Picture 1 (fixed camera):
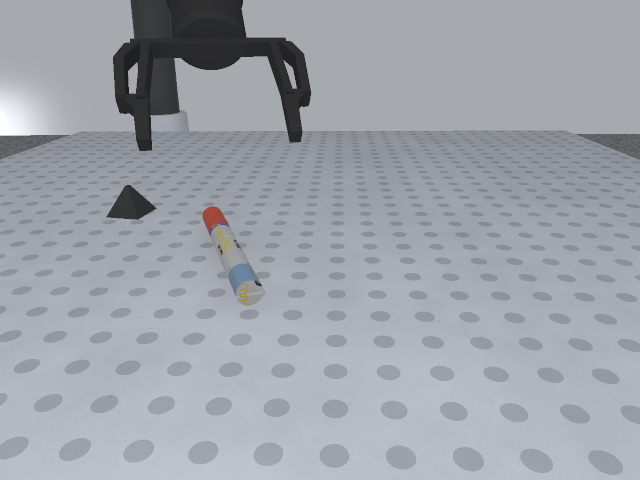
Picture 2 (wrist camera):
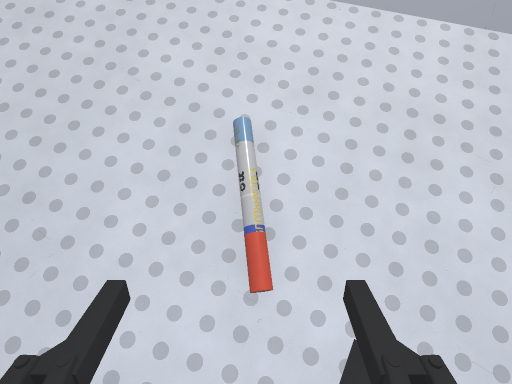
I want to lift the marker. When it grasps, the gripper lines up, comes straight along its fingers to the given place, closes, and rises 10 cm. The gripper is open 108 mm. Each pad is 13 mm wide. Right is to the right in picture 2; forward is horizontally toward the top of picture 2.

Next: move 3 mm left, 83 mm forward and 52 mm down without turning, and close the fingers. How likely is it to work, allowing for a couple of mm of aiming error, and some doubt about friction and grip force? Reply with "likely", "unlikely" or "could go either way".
could go either way
